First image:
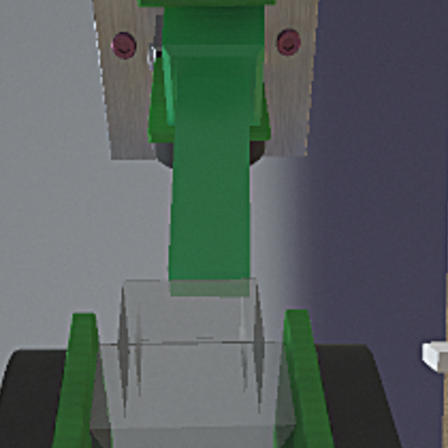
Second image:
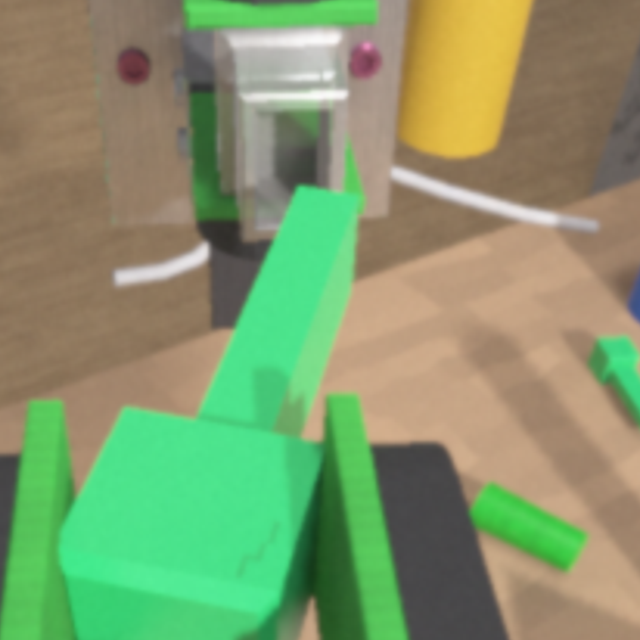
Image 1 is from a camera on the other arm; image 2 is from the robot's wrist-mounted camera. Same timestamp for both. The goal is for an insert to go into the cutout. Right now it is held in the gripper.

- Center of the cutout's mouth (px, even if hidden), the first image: (190, 313)
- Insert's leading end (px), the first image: (209, 284)
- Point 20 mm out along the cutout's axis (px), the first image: (188, 215)
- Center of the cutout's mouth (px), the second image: (293, 171)
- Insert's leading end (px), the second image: (325, 240)
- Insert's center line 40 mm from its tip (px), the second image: (194, 578)
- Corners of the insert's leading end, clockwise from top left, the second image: (298, 186), (359, 194), (350, 291), (294, 282)
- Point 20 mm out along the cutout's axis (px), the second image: (314, 291)
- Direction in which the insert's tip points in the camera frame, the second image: [0.24, -0.73, 0.64]
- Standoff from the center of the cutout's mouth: 8 mm
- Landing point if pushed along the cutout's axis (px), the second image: (316, 194)
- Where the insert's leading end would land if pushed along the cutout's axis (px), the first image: (211, 329)

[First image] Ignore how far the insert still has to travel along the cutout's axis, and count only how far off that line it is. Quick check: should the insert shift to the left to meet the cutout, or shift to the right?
It should shift to the left.

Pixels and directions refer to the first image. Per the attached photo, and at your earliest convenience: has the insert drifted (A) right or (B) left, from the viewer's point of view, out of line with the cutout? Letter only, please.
A

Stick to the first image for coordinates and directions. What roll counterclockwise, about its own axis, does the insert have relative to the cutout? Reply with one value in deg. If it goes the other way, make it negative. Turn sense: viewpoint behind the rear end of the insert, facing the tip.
-1

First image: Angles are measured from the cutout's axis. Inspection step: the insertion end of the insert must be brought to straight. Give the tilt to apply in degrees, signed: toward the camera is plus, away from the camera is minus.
18°

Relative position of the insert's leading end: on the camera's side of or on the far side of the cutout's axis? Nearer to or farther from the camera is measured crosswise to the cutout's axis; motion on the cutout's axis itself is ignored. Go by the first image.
Far side

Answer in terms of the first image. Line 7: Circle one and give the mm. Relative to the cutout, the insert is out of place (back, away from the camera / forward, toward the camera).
Back, away from the camera, 2 mm

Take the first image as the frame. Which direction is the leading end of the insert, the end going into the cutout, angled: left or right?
left

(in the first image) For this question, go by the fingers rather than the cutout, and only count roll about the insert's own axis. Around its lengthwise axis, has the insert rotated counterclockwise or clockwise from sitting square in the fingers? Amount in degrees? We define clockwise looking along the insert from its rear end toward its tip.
0°
